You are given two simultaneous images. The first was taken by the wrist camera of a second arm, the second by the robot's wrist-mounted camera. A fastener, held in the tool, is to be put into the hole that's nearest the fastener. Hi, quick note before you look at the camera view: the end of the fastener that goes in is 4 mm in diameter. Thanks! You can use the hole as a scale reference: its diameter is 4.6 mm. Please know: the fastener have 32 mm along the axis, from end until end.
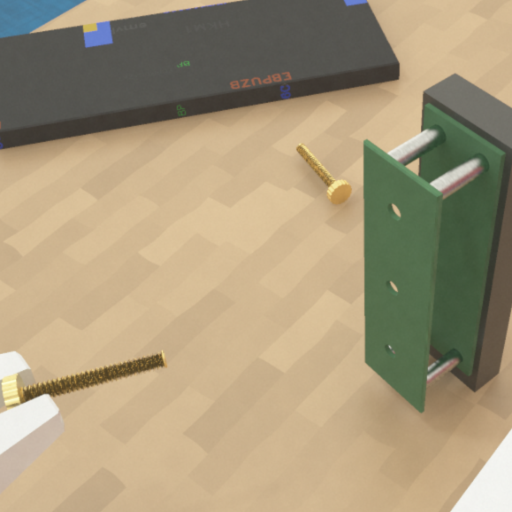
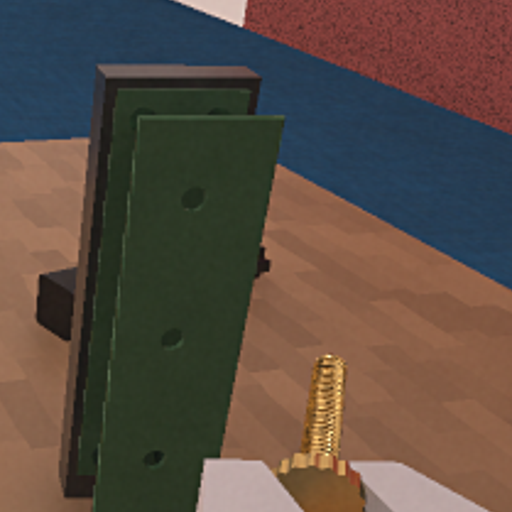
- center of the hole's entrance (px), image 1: (394, 211)
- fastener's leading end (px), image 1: (165, 358)
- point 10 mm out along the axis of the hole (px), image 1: (363, 231)
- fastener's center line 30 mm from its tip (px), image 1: (19, 397)
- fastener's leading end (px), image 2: (330, 367)
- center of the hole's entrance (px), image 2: (194, 199)
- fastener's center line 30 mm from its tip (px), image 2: (314, 496)
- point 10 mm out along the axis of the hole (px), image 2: (208, 217)
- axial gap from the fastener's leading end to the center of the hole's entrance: 66 mm
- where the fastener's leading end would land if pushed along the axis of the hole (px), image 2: (195, 199)
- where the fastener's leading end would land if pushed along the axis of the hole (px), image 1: (394, 212)
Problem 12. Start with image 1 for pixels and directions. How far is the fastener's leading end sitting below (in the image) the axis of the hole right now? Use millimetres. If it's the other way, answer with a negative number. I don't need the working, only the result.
0
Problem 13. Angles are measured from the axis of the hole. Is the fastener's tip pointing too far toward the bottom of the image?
Yes
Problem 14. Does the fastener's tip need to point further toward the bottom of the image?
No
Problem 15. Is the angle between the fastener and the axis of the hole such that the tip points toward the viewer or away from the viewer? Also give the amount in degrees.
toward, 15°
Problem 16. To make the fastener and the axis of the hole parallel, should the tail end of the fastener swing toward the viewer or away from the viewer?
toward
